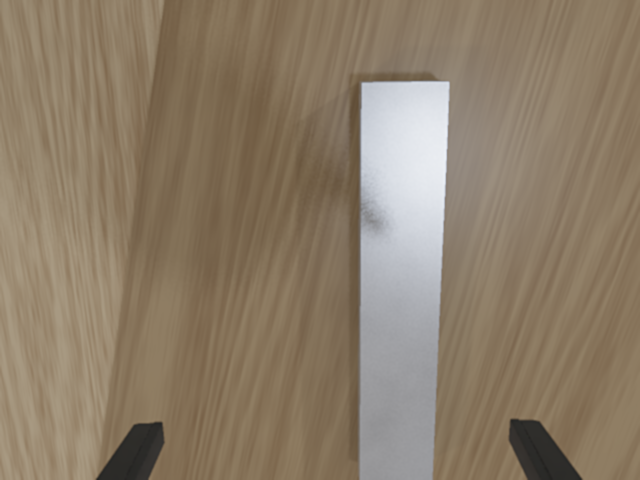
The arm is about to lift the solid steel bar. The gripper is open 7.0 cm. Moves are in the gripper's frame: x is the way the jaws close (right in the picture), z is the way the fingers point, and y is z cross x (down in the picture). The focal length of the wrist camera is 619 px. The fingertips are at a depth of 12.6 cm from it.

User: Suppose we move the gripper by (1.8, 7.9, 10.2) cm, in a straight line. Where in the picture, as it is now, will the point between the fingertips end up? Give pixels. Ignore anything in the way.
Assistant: (380, 458)

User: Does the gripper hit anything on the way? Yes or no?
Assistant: No
